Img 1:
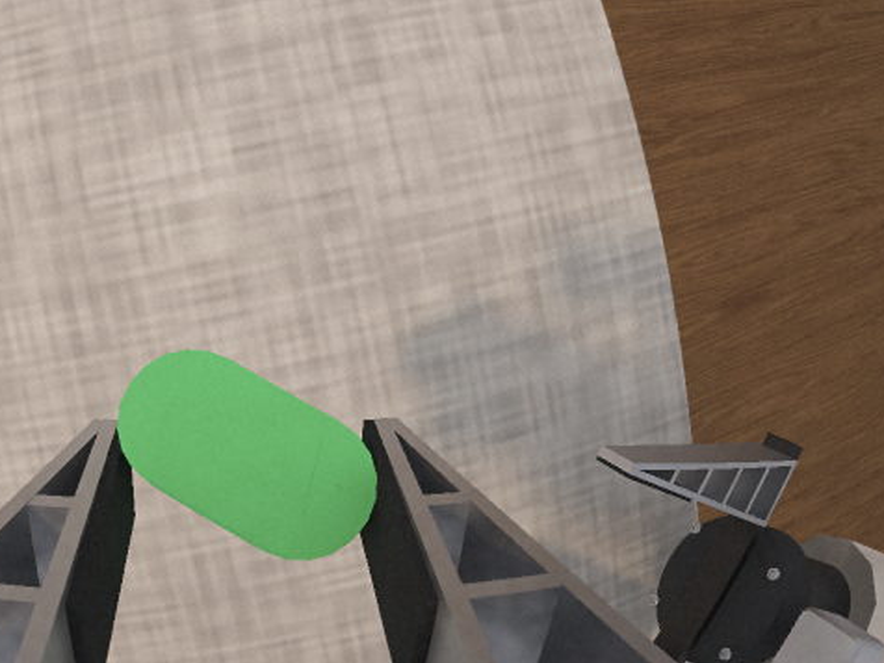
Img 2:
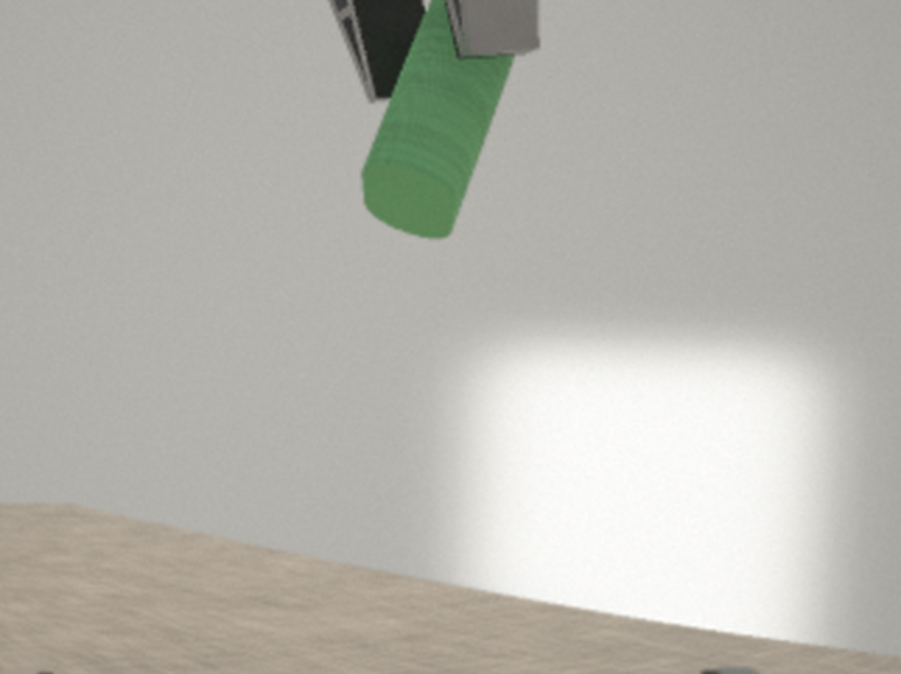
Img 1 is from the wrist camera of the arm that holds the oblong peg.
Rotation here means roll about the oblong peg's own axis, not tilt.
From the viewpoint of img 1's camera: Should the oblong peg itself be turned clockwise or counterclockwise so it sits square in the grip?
counterclockwise
